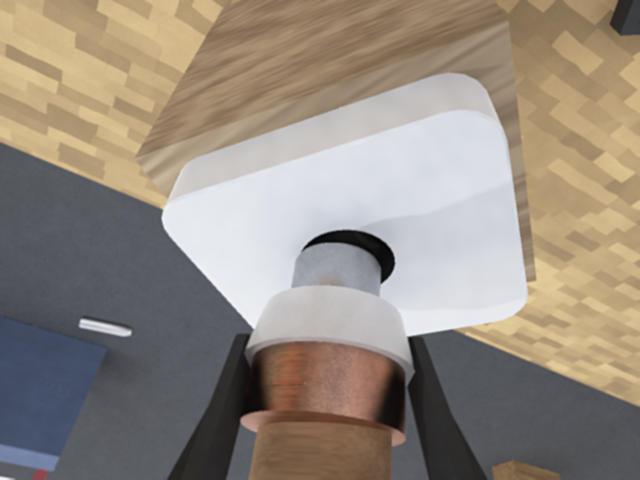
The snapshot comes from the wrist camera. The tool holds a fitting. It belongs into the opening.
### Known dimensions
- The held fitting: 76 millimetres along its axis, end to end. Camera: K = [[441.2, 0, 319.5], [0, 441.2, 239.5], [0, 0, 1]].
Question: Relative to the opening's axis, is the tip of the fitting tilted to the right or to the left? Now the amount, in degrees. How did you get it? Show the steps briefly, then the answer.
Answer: Tip at (337, 265)
50 mm back along its center line: (320, 453)
If it were straight, that would be at (331, 444)
The difference has a component of 11.8 px to the left
At about 4.55 px/mm, that's 11.8 / 4.55 = 2.6 mm
Its tail end leans asin(2.6 / 50) = 3° that way, so its tip points to the right
=> 3° right
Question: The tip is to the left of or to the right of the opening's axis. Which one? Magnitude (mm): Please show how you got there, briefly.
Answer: Tip at (337, 265), opening at (346, 263)
Gap along the axis ≈ 2.3 mm
Pushed straight in, it lands at (337, 259)
Its miss has a component of 9.1 px to the left
Scale that way ≈ 3.39 px/mm
Offset = 9.1 / 3.39 = 2.7 mm
=> 2.7 mm left
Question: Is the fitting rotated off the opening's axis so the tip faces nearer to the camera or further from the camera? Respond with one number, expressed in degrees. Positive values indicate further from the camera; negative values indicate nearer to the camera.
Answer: -10
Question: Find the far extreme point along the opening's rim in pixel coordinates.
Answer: (345, 292)
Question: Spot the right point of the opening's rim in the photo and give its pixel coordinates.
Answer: (395, 265)
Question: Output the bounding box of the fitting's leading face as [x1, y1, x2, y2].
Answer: [297, 243, 378, 285]
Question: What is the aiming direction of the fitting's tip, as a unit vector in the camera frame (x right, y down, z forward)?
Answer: [0.10, -0.82, 0.56]
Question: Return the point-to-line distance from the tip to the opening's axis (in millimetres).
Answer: 3.1
